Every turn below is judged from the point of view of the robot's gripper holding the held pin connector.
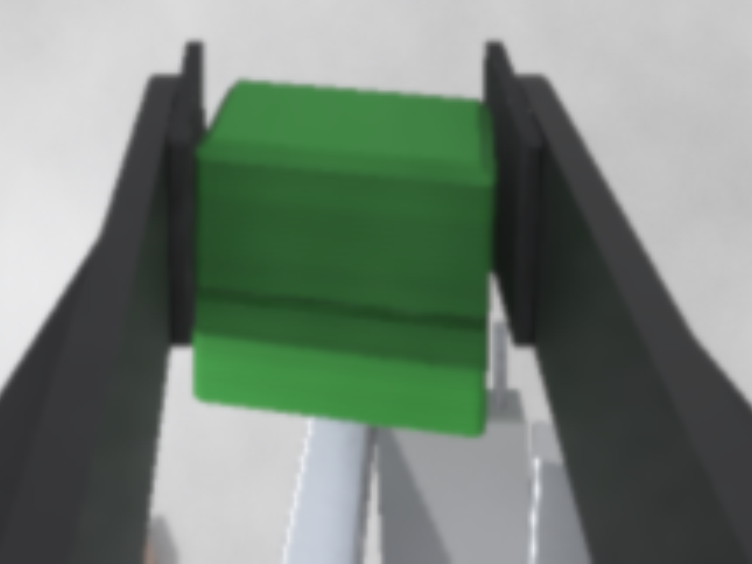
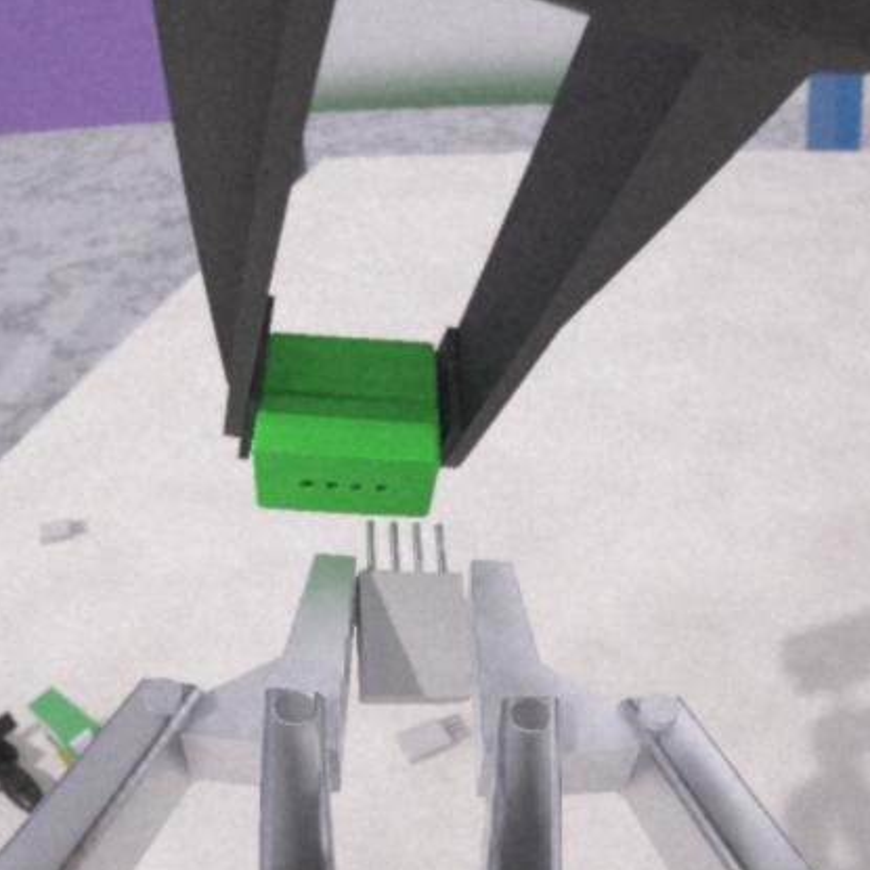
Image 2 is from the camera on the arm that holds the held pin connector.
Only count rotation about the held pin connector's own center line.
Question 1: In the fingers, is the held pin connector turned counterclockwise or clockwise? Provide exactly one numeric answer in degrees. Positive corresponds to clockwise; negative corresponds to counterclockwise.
11
